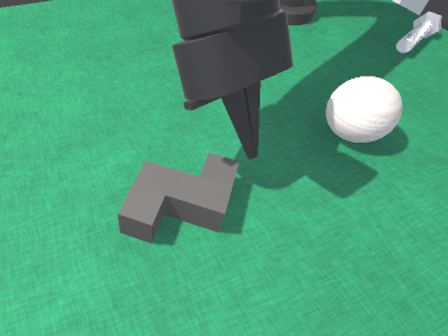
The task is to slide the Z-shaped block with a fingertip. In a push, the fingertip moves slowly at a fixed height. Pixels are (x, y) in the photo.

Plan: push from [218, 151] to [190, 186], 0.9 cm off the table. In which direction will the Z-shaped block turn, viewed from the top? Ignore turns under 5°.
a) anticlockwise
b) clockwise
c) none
c
